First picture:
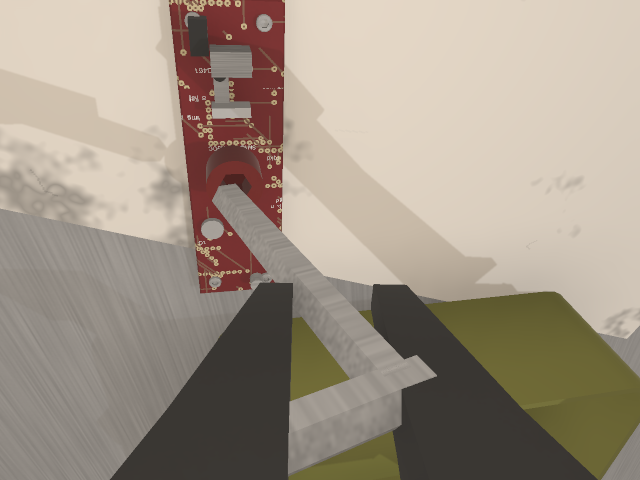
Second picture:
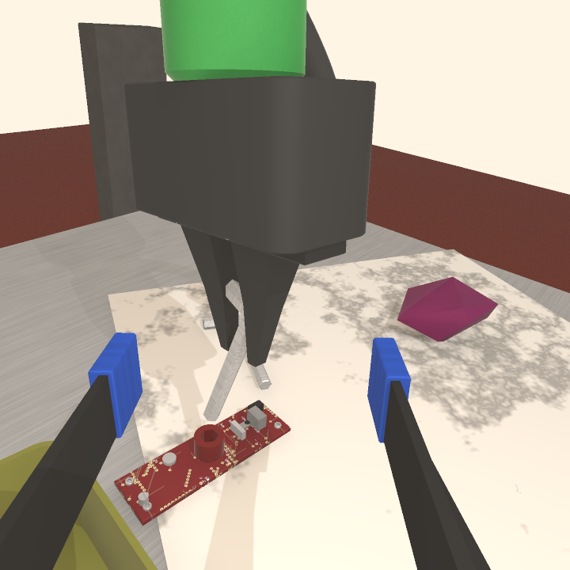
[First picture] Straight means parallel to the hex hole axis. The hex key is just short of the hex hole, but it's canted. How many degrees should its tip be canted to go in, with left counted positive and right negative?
-16°
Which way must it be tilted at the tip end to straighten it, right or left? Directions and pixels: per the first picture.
right
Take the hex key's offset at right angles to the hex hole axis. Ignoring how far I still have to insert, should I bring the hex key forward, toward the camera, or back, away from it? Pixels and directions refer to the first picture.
I should bring it back.
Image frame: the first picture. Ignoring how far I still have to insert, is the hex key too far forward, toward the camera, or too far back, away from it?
It's too far forward.
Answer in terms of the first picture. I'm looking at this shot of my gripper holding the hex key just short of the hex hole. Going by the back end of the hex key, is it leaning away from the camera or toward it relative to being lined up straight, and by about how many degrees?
Toward the camera, 5°
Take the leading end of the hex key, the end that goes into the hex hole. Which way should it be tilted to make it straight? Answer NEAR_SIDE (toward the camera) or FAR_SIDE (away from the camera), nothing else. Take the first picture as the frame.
NEAR_SIDE
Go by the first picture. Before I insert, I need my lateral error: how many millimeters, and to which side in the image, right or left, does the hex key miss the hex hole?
2.3 mm, left
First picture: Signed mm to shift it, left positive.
-2.3 mm
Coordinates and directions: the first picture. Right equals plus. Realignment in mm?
2.3 mm
